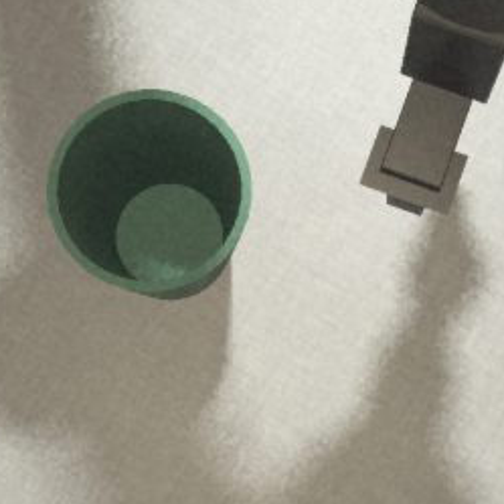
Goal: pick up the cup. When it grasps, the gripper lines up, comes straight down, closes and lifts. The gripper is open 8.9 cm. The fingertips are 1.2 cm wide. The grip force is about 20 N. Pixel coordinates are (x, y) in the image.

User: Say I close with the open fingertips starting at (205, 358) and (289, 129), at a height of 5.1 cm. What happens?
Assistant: It slips out as the fingers close.
